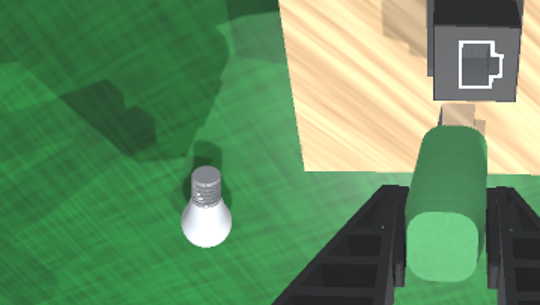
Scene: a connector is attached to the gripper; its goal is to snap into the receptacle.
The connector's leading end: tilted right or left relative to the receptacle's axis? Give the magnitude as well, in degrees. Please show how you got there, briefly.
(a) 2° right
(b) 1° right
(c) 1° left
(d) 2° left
Leading end at (458, 129)
30 mm back along its center line: (449, 196)
If it were straight, that would be at (458, 230)
The difference has a component of 7.8 px left
At about 6.04 px/mm, that's 7.8 / 6.04 = 1.3 mm
Its rear end leans asin(1.3 / 30) = 2° that way, so its leading end points right
=> a
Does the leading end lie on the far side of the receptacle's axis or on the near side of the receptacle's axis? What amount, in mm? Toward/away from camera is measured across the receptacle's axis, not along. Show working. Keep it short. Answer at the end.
Leading end at (458, 129), receptacle at (476, 65)
Gap along the axis ≈ 28.6 mm
Pushed straight in, it lands at (457, 63)
Its miss has a component of 1.9 px to the near side
Scale that way ≈ 3.61 px/mm
Offset = 1.9 / 3.61 = 0.5 mm
=> 0.5 mm to the near side
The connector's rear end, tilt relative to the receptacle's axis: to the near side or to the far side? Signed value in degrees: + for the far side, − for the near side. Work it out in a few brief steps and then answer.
Leading end at (458, 129)
30 mm back along its center line: (449, 196)
If it were straight, that would be at (458, 230)
The difference has a component of 30.4 px to the near side
At about 4.51 px/mm, that's 30.4 / 4.51 = 6.7 mm
Its rear end leans asin(6.7 / 30) = 13° that way, so its leading end points to the far side
=> -13
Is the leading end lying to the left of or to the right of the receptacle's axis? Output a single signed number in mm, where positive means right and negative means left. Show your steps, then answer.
Leading end at (458, 129), receptacle at (476, 65)
Gap along the axis ≈ 28.6 mm
Pushed straight in, it lands at (457, 63)
Its miss has a component of 18.5 px left
Scale that way ≈ 4.18 px/mm
Offset = 18.5 / 4.18 = 4.4 mm
=> -4.4
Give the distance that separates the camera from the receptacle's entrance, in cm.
15.7 cm
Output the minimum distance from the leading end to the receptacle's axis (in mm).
4.5
